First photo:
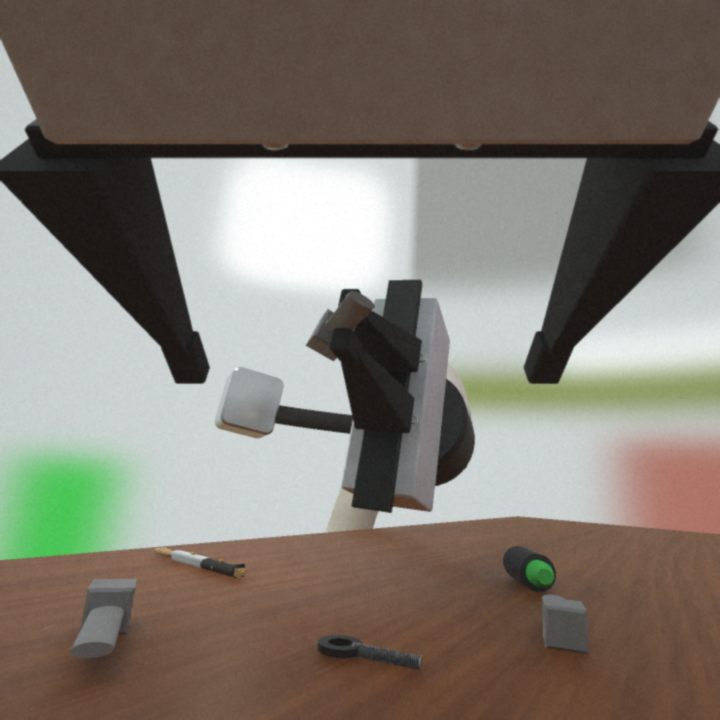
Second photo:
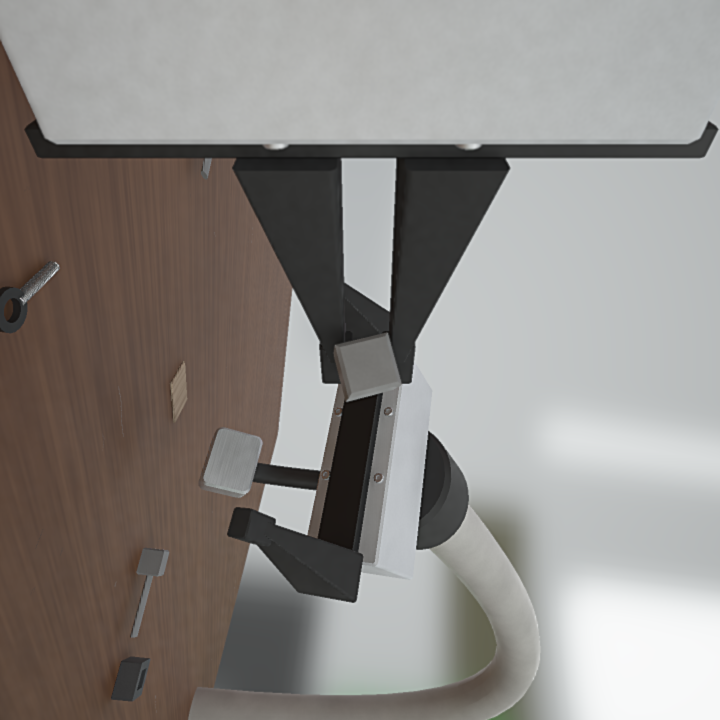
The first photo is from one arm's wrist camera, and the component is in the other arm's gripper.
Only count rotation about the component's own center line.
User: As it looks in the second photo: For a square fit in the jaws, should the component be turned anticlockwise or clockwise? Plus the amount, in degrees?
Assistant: Clockwise, 14.7°
